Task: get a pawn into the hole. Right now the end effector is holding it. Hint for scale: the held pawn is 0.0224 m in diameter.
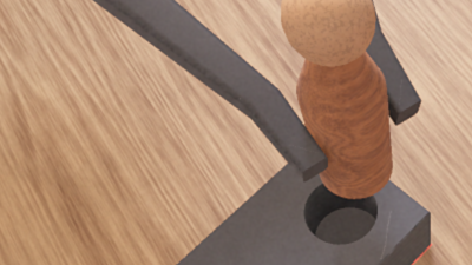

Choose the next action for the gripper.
Shift the pawn 8 mm left and 4 mm closer to the camera. Then slide it straight in.
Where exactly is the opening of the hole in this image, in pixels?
(341,211)
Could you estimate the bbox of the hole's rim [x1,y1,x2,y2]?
[304, 178, 377, 244]
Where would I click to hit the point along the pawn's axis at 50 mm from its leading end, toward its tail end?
(336,59)
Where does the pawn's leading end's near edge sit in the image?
(363,197)
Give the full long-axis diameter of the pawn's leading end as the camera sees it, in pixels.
71 px
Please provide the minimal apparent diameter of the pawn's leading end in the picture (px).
62 px
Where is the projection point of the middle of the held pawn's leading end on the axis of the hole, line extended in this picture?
(333,184)
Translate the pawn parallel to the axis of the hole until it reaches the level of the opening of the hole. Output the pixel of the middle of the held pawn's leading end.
(361,193)
